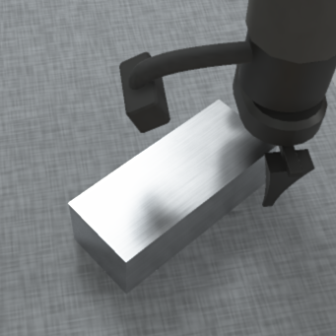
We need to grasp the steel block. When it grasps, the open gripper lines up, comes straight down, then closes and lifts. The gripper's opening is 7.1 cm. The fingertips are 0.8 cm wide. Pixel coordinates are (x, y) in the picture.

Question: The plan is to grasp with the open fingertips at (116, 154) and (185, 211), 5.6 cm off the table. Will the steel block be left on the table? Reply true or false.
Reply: true
